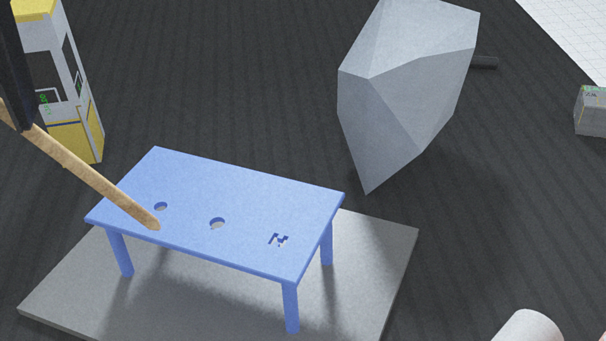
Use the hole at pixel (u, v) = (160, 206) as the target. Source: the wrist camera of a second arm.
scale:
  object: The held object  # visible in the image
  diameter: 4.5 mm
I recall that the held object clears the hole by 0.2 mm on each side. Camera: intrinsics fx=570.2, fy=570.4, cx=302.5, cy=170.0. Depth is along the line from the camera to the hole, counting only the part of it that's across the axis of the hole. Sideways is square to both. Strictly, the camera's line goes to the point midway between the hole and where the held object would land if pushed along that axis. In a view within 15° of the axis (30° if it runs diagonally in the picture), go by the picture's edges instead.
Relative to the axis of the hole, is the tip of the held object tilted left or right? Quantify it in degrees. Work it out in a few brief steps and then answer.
Tip at x=159, y=228
50 mm back along its center line: x=30, y=131
If it were straight, that would be at x=121, y=99
The difference has a component of 99.6 px left
At about 3.87 px/mm, that's 99.6 / 3.87 = 25.7 mm
Its top leans asin(25.7 / 50) = 31° that way, so its tip points right
So: Right, 31 degrees

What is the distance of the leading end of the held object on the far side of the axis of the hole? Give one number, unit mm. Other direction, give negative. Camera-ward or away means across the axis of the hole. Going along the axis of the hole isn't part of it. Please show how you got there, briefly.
Tip at x=159, y=228, hole at x=160, y=206
Gap along the axis ≈ 6.4 mm
Pushed straight in, it lands at x=163, y=242
Its miss has a component of 35.0 px closer to the camera
Scale that way ≈ 1.98 px/mm
Offset = 35.0 / 1.98 = 17.7 mm
So: -17.7

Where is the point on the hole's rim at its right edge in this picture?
x=167, y=204

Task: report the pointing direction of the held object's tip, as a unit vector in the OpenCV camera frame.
[0.57, 0.60, 0.56]
